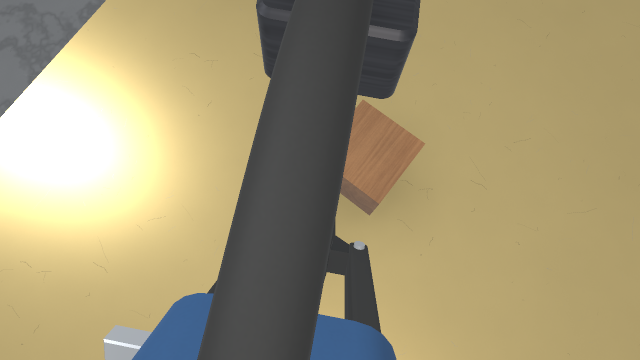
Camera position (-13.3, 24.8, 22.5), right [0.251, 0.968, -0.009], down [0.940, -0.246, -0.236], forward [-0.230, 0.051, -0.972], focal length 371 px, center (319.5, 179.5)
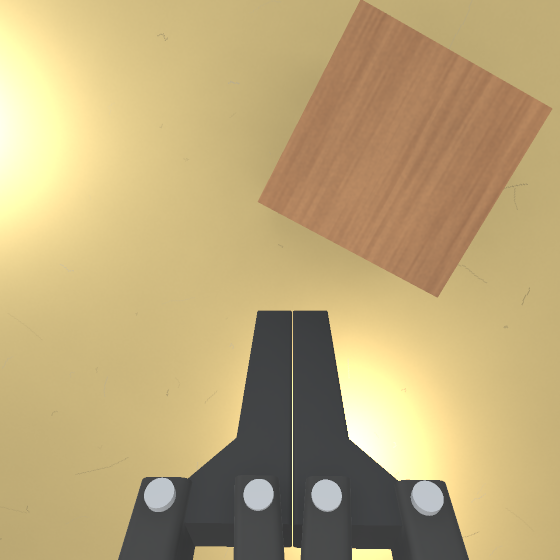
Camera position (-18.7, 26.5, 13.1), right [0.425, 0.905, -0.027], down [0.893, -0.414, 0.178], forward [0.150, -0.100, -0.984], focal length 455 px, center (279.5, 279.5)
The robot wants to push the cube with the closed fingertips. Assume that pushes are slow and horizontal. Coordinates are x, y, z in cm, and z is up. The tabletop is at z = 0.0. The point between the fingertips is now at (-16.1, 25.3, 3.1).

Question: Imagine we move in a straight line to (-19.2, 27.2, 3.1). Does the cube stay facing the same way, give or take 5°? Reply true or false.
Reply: false
